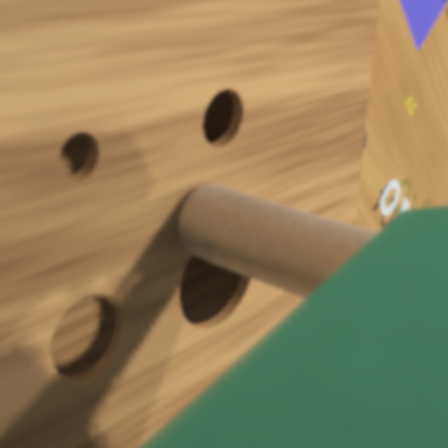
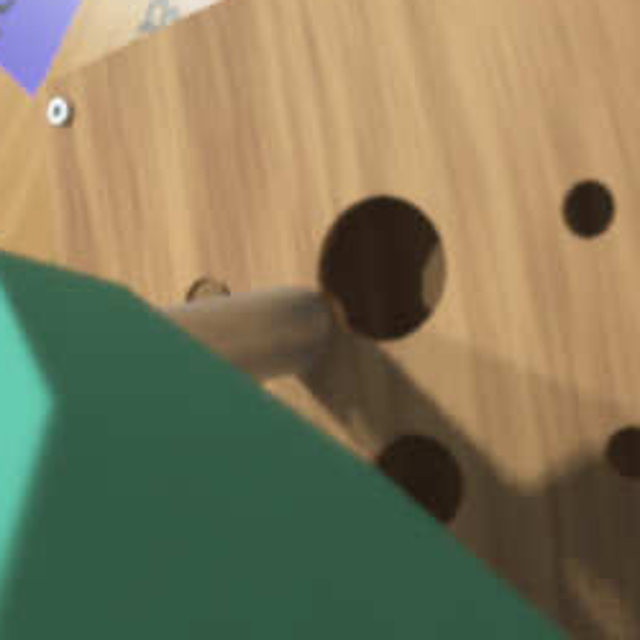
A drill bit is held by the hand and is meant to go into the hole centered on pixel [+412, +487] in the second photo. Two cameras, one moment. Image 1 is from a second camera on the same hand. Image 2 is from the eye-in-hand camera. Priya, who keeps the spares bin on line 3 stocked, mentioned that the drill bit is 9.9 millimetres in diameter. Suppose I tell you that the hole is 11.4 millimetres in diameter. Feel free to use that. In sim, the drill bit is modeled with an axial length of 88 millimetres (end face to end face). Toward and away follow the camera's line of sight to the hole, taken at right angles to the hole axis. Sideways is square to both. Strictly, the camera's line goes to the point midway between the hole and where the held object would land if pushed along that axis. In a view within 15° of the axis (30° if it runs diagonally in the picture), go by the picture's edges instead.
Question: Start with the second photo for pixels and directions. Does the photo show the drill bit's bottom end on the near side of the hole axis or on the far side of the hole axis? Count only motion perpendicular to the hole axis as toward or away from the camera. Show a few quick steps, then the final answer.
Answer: The second photo: leading end at [299, 327], hole at [412, 487]
The first photo: leading end at [201, 218], hole at [89, 341]
Let g be the gap along the axis, d the offset away from the second photo's camera, and s the offset downward in the second photo
s ≈ -20.9 mm
In the second photo it looks 3.5 mm out along the axis: 0.48 g + 0.86 d + 0.18 s = 3.5
In the first photo it looks 3.6 mm out along the axis: 0.75 g - 0.55 d - 0.37 s = 3.6
Solving: g = 0.5 mm, d = 8.2 mm
Answer: Far side

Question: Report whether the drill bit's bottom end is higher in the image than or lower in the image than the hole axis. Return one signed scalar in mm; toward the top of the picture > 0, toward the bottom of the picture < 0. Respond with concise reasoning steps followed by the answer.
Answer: Leading end at [299, 327], hole at [412, 487]
Gap along the axis ≈ 0.6 mm
Pushed straight in, it lands at [302, 326]
Its miss has a component of 187.7 px toward the top of the picture
Scale that way ≈ 8.98 px/mm
Offset = 187.7 / 8.98 = 20.9 mm
Answer: 20.9

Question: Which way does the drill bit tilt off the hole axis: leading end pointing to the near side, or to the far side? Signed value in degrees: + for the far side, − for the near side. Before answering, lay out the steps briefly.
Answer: Leading end at [299, 327]
10 mm back along its center line: [241, 340]
If it were straight, that would be at [248, 334]
The difference has a component of 8.6 px to the far side
At about 7.88 px/mm, that's 8.6 / 7.88 = 1.1 mm
Its back end leans asin(1.1 / 10) = 6° that way, so its leading end points to the near side
Answer: -6

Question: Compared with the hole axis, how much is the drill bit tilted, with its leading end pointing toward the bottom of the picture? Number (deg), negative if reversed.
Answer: -2
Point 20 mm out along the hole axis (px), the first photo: [211, 418]
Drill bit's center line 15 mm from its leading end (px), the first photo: [287, 248]
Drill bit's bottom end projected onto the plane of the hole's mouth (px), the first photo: [198, 217]

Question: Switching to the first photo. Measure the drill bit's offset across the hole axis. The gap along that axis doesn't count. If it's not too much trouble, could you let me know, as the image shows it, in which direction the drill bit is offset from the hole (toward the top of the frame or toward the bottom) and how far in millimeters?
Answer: Toward the top of the frame, 21.1 mm

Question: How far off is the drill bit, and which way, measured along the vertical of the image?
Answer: 21.1 mm toward the top
